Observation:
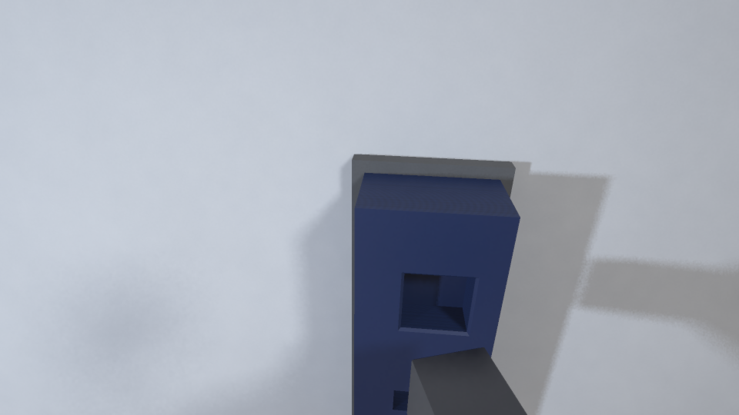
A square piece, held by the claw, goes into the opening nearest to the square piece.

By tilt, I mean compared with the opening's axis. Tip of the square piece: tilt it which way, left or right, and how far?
18° to the right
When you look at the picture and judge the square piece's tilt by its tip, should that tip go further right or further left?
The tip should go further right.
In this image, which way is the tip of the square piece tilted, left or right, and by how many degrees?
Left, 18 degrees
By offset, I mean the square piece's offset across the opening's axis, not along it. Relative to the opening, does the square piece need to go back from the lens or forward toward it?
Forward toward the lens, 7 mm.
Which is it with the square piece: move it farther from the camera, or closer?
Move it closer to the camera, 7 mm.
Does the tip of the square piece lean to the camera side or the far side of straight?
It leans to the camera side, by 3°.
